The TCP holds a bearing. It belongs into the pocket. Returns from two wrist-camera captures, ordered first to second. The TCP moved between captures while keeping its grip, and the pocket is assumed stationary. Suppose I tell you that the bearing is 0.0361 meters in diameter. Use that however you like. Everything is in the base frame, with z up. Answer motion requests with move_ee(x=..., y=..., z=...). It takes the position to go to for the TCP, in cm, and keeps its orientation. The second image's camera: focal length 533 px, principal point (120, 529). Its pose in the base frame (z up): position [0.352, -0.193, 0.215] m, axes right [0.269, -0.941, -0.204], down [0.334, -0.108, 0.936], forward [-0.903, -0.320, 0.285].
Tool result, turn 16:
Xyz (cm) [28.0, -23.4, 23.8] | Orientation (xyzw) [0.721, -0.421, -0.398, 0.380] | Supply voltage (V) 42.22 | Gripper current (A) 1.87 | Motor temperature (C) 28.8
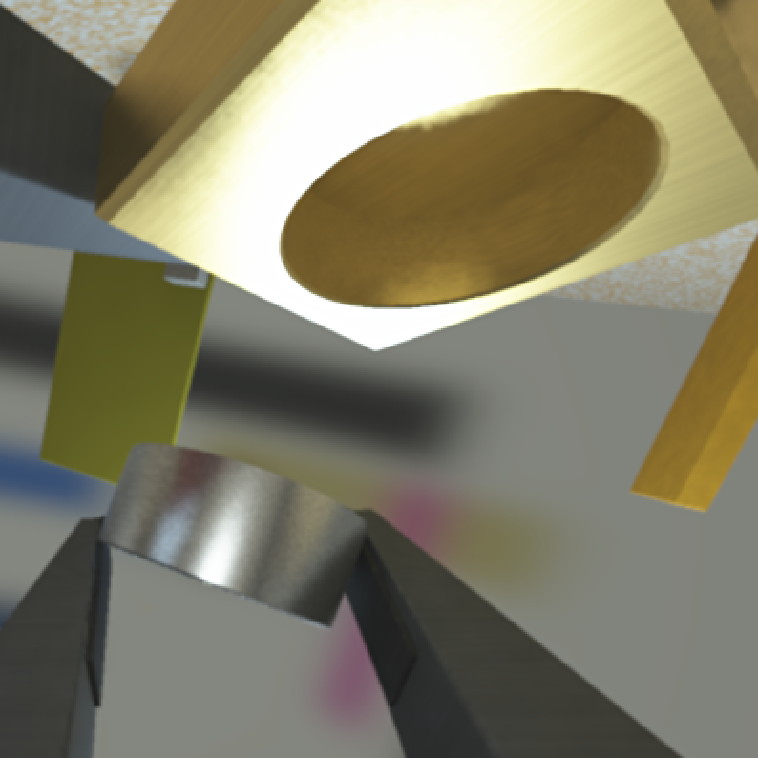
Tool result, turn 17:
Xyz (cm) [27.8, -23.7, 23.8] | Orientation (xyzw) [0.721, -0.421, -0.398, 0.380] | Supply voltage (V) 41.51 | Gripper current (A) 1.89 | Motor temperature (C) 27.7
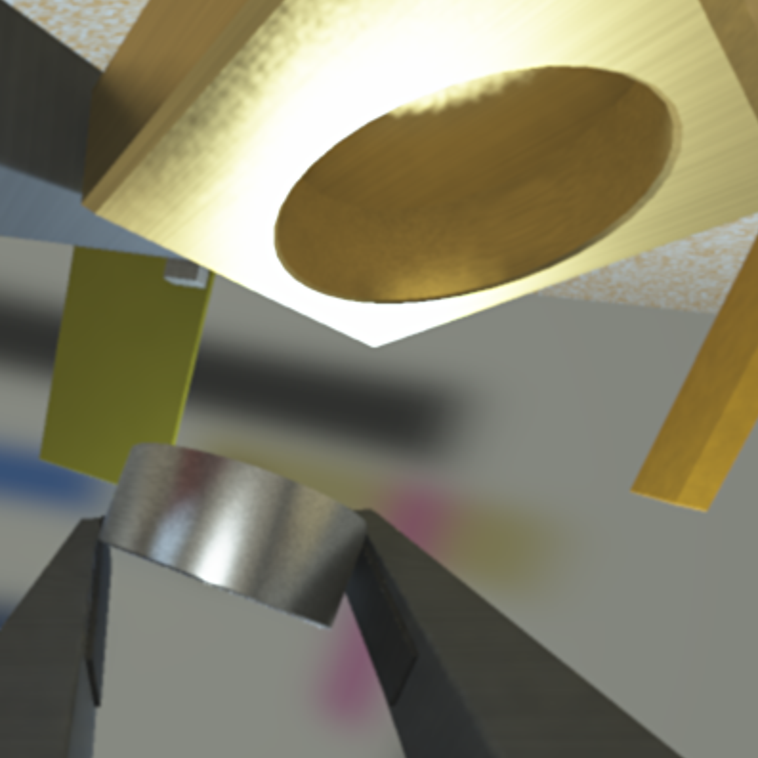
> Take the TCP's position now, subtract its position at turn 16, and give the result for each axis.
[-0.2, -0.3, 0.0]
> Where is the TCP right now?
[27.8, -23.7, 23.8]
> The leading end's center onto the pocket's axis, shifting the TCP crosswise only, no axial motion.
move_ee(x=30.2, y=-24.5, z=22.8)
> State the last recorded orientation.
[0.721, -0.421, -0.398, 0.380]
